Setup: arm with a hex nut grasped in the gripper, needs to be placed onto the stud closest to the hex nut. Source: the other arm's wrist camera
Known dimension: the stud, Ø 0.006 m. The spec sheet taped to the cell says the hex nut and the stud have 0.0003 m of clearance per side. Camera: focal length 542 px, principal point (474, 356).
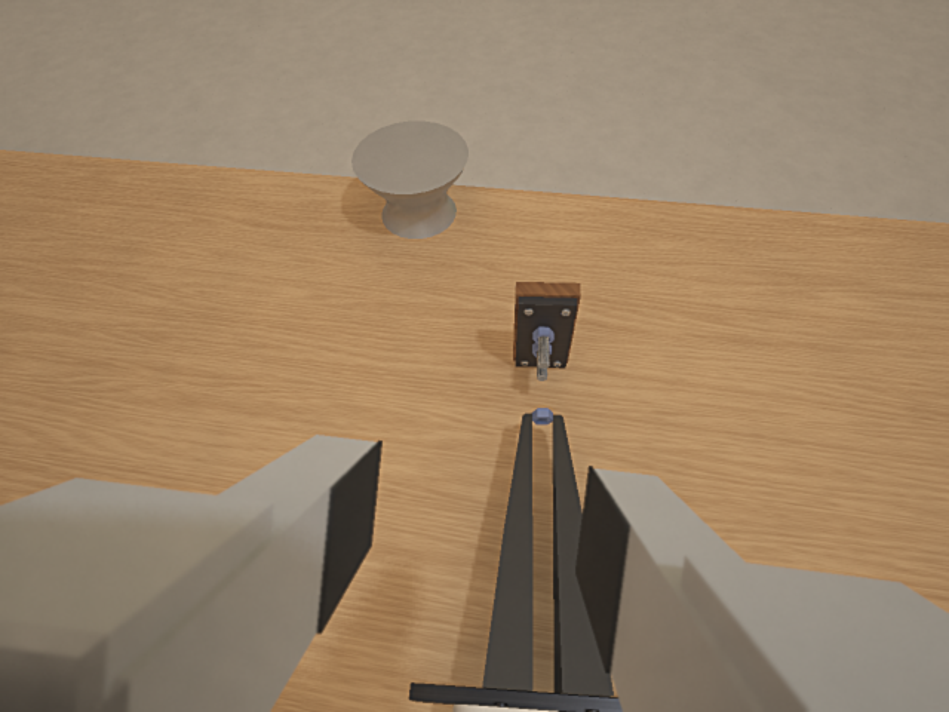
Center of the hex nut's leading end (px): (542, 412)
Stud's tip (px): (542, 378)
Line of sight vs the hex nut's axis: 63 deg
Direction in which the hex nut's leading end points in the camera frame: [0.02, -0.84, 0.55]
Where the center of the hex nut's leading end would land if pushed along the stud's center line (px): (542, 378)
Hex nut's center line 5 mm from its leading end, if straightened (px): (542, 420)
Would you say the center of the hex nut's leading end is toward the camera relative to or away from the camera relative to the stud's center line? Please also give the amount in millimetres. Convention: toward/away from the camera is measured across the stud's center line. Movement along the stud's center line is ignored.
Away, 0.3 mm
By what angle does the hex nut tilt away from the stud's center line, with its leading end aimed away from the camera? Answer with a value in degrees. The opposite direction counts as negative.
-1
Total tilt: 2 deg
